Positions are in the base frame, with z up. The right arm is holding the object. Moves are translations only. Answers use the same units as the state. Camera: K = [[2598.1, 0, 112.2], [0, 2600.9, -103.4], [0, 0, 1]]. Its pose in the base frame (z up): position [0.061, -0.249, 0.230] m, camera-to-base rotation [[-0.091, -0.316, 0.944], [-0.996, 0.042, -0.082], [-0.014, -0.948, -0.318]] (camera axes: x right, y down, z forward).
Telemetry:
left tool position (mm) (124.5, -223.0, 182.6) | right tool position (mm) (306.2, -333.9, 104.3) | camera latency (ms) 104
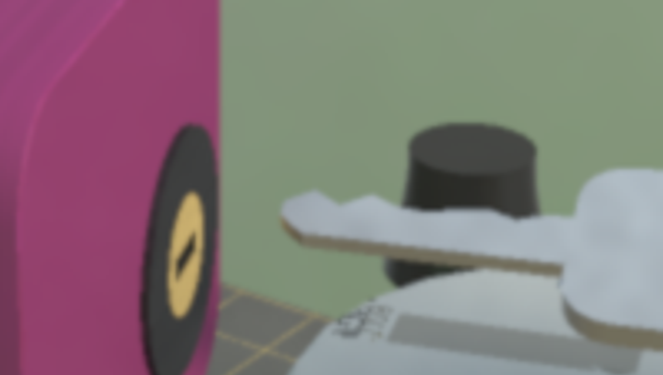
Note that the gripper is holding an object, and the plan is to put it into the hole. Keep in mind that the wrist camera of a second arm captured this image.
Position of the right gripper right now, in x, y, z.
(306.2, -333.9, 104.3)

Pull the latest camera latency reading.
104 ms

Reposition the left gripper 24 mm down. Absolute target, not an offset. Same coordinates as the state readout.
(124.5, -223.0, 158.6)
